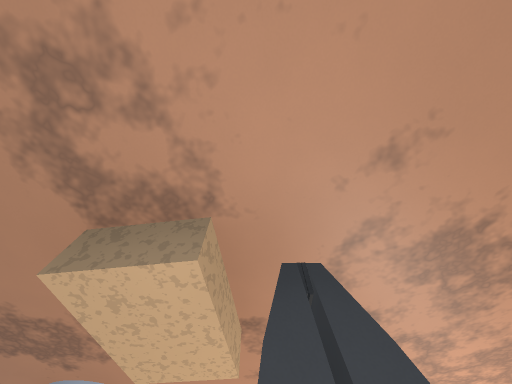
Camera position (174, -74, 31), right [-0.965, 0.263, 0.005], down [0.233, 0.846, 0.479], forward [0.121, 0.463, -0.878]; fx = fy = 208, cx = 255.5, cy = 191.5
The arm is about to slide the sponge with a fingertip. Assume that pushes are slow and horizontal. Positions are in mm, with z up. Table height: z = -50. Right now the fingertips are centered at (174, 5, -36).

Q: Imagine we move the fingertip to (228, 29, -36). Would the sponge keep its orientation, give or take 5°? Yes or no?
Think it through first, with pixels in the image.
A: The push goes from (299, 270) to (207, 318).
In the image, it goes mostly left.
The center of mass is at (169, 310).
The push's line passes below the center of mass.
Pushing left, below the center of mass, turns it clockwise.
Answer: No

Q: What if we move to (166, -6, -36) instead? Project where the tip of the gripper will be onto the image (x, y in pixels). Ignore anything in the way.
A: (314, 248)
